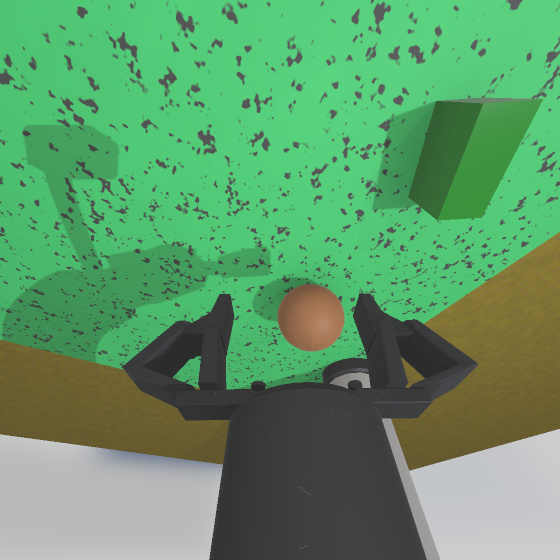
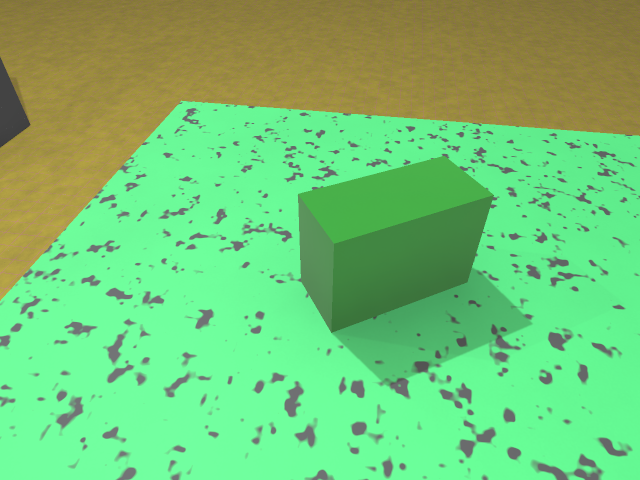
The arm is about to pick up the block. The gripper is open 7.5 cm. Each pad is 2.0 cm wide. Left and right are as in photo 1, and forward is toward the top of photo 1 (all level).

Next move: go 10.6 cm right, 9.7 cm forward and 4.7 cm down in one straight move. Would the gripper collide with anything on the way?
No.
